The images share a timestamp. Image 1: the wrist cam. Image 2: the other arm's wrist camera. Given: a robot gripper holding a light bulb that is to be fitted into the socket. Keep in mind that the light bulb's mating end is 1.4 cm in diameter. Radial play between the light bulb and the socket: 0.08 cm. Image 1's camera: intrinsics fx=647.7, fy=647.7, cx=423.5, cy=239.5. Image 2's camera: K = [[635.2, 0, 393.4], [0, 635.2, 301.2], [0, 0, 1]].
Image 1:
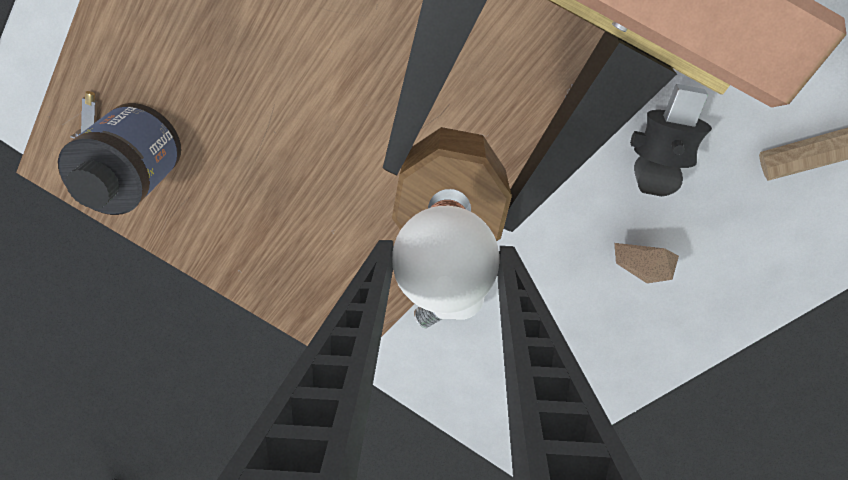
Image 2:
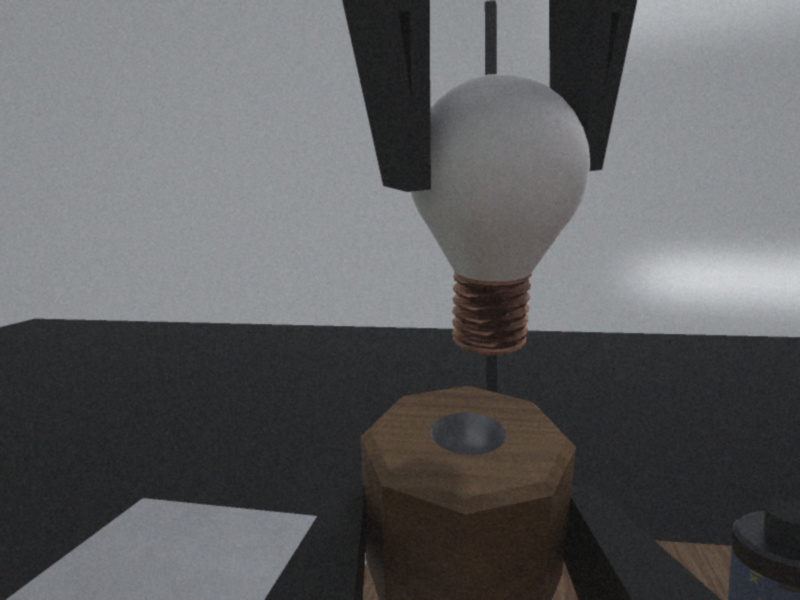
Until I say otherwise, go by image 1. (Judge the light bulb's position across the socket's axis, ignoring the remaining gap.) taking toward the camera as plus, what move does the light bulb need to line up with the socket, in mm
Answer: -6 mm

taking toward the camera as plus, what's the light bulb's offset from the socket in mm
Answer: +6 mm

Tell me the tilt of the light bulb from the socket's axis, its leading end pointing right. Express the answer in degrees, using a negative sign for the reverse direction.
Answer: 0

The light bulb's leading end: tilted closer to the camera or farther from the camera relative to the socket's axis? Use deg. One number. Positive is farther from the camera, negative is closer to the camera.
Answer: 0

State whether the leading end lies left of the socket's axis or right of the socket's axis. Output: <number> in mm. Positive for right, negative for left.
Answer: 0
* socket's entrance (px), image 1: [449, 209]
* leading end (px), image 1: [447, 218]
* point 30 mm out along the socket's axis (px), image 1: [448, 242]
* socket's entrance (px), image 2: [468, 432]
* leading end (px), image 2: [489, 339]
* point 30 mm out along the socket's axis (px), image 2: [472, 297]
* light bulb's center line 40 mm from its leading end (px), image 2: [498, 116]
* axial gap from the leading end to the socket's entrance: 23 mm
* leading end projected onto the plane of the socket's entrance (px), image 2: [484, 445]
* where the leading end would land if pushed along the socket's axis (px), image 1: [448, 195]

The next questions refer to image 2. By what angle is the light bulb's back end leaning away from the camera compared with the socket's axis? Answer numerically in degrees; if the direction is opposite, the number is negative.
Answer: 0

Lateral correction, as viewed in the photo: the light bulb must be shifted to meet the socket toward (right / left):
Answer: Left

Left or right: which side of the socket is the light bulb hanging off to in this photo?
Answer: right
